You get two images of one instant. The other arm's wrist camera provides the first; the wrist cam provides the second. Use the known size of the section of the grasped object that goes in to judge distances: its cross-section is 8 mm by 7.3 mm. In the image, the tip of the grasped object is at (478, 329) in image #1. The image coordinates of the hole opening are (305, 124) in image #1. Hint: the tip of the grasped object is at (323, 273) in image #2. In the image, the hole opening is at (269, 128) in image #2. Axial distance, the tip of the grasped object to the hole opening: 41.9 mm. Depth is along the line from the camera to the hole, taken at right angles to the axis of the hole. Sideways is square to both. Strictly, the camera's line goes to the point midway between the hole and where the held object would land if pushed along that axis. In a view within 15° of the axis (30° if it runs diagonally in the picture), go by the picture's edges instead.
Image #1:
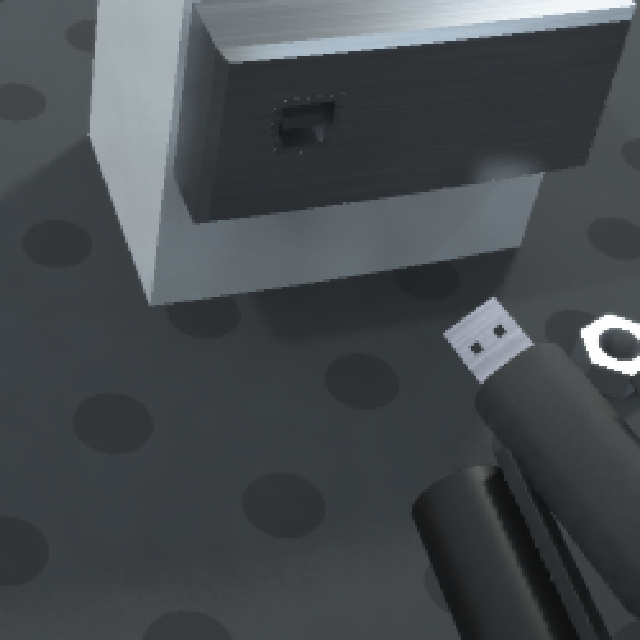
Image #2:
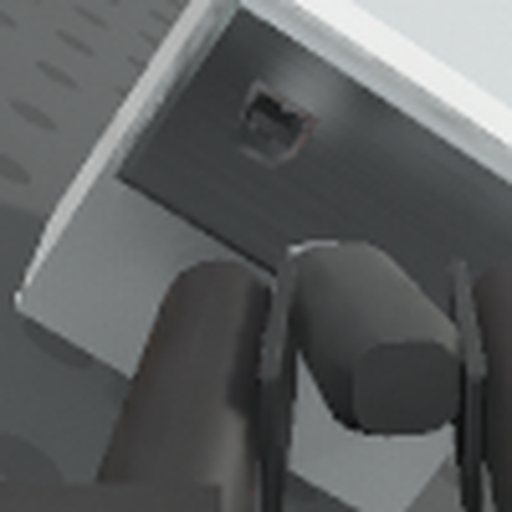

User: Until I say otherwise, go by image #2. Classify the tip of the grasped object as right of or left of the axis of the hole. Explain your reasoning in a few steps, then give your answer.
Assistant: Tip at (323, 273), hole at (269, 128)
Gap along the axis ≈ 41.9 mm
Pushed straight in, it lands at (310, 178)
Its miss has a component of 40.0 px right
Scale that way ≈ 6.96 px/mm
Offset = 40.0 / 6.96 = 5.7 mm
=> right
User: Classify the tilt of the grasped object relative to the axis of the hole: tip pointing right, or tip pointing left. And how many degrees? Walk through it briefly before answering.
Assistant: Tip at (323, 273)
50 mm back along its center line: (401, 382)
If it were straight, that would be at (348, 458)
The difference has a component of 54.4 px right
At about 11.36 px/mm, that's 54.4 / 11.36 = 4.8 mm
Its back end leans asin(4.8 / 50) = 6° that way, so its tip points left
=> left, 6 degrees
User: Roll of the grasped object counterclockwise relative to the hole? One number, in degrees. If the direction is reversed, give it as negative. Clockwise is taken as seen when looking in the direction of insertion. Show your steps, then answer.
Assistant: Across its tip, its midline runs from (289, 275) to (356, 271)
Matched to the hole, that would run from (295, 256) to (351, 290)
So it's rolled about 35° counterclockwise
=> 35
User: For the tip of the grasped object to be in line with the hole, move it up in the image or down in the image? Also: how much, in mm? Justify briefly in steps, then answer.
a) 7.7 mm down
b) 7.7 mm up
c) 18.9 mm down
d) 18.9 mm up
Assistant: Tip at (323, 273), hole at (269, 128)
Gap along the axis ≈ 41.9 mm
Pushed straight in, it lands at (310, 178)
Its miss has a component of 51.5 px down in the image
Scale that way ≈ 6.73 px/mm
Offset = 51.5 / 6.73 = 7.7 mm
=> b
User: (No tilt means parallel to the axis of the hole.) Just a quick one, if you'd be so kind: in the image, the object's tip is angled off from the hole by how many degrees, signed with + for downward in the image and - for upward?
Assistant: +8°
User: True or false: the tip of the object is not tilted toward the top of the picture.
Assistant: True
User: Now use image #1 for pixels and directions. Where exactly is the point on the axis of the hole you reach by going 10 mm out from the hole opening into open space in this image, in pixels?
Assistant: (329, 167)
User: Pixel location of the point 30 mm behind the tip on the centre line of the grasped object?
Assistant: (596, 476)
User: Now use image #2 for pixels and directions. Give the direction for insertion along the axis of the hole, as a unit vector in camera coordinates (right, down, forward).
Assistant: [-0.10, -0.35, 0.93]
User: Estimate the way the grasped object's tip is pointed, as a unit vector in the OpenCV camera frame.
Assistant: [-0.19, -0.21, 0.96]
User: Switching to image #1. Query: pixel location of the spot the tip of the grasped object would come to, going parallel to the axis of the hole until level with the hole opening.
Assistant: (358, 133)
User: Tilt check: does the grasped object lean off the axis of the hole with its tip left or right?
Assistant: left
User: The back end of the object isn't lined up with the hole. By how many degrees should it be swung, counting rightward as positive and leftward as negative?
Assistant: -5°
